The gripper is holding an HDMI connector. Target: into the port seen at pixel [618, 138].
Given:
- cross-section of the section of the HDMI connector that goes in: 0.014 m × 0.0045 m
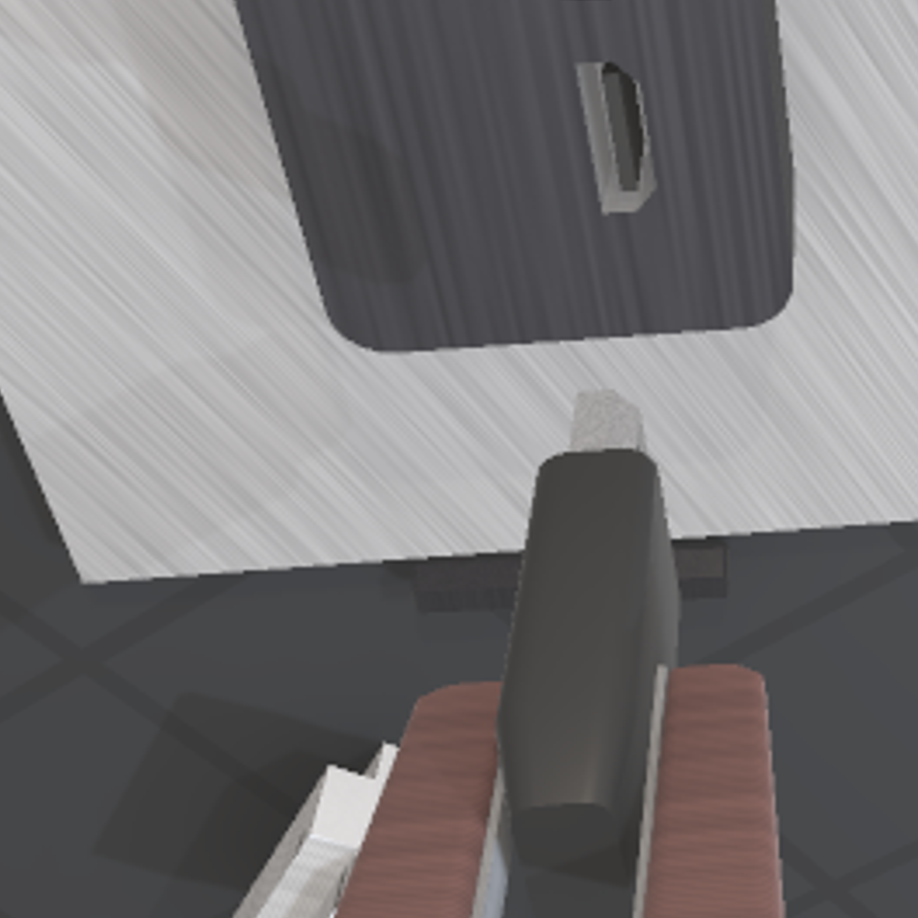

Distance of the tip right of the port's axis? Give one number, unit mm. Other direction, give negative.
3.8
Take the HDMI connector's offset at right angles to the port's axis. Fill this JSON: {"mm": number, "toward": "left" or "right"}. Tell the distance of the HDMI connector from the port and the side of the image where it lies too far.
{"mm": 3.8, "toward": "right"}
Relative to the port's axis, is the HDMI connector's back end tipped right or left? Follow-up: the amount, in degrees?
Right, 0.8°
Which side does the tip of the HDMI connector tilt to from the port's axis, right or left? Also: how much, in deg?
Left, 0.8°
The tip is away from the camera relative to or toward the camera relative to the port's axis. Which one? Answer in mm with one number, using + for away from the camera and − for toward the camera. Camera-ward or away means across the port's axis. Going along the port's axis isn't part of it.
17.4
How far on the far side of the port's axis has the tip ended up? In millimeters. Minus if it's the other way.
17.4
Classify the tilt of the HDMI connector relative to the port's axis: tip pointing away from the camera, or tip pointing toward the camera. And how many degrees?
Away, 0.6°
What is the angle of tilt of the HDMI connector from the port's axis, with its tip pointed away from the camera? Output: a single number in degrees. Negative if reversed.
0.6
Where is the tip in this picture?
[619, 457]
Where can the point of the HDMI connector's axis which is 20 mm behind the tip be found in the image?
[599, 641]
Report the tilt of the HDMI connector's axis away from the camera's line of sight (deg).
40.2°
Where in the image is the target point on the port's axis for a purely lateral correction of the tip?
[595, 272]
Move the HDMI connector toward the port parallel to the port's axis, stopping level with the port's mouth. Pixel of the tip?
[638, 314]
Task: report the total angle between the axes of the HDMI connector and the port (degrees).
1.0°
